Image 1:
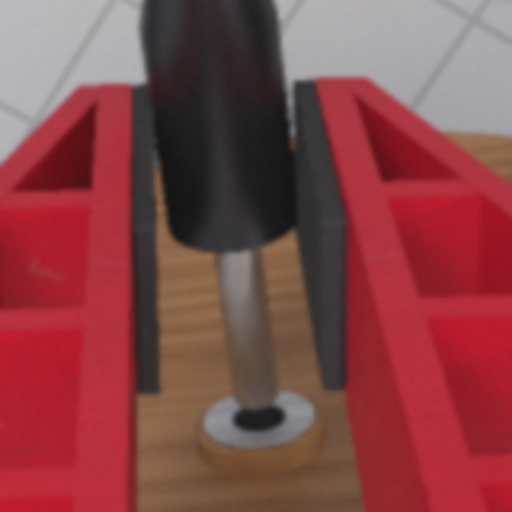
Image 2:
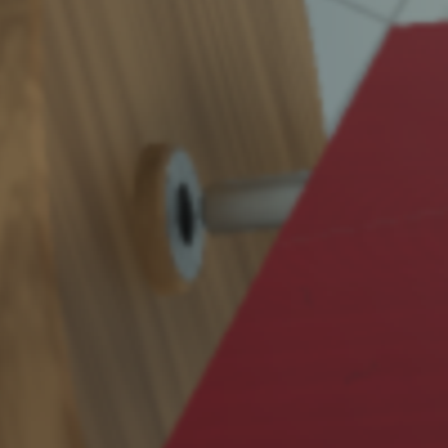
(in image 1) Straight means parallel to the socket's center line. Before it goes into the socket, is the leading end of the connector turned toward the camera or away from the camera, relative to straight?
away
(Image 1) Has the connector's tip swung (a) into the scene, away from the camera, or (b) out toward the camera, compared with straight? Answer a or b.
a
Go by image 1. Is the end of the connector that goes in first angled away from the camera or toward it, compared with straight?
away
